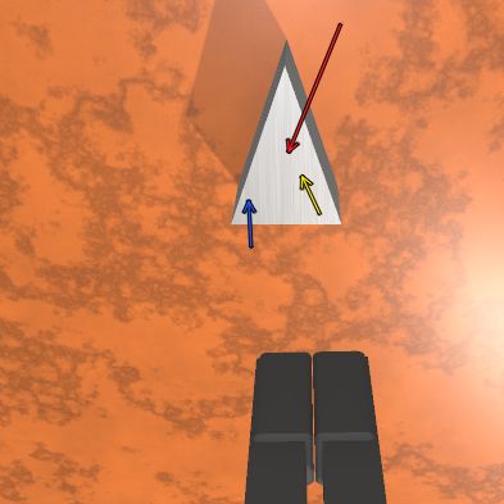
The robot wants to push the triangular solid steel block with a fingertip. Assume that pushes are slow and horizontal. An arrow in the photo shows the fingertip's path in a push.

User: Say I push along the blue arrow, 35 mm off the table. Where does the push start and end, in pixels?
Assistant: From (251, 246) to (248, 201)

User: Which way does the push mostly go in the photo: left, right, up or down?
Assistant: up

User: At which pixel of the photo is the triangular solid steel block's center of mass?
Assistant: (286, 158)

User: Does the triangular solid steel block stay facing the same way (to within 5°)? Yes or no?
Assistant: No
